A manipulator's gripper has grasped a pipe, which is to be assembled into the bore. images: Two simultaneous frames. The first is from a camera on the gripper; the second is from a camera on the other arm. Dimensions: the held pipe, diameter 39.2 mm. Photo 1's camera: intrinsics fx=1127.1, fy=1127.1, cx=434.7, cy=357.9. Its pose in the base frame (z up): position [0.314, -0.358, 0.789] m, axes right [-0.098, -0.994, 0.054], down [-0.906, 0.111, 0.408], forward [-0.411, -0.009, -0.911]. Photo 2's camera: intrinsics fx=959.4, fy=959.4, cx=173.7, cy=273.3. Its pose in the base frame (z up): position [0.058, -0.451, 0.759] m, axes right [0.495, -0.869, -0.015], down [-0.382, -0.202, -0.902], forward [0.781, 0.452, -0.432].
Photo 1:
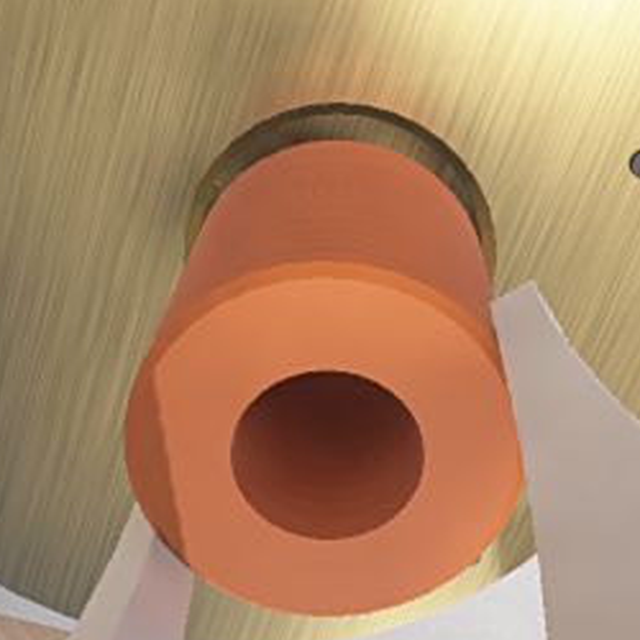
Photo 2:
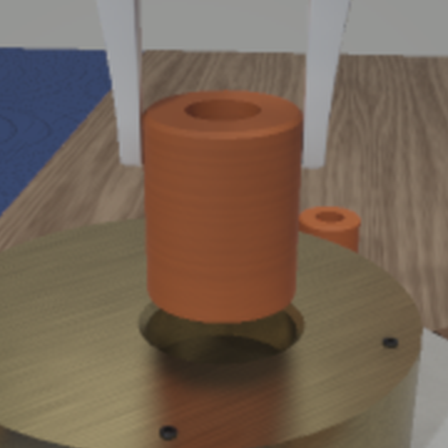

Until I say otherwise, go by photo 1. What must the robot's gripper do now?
It's lined up and straight, so slide it straight in.
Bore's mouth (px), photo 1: (341, 259)
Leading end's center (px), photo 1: (339, 284)
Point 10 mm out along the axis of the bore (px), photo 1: (339, 283)
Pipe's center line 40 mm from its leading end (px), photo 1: (330, 419)
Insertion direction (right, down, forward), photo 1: [-0.05, -0.41, 0.91]
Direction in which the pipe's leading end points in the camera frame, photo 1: [-0.05, -0.41, 0.91]
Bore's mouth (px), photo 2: (221, 321)
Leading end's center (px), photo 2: (221, 287)
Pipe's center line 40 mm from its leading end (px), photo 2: (222, 142)
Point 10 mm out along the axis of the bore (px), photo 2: (221, 287)
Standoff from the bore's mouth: 10 mm
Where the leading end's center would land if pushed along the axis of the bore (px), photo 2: (221, 321)
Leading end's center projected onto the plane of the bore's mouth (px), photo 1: (341, 259)
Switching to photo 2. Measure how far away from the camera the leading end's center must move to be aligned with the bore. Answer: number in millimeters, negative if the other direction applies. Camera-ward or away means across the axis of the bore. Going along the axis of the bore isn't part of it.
0
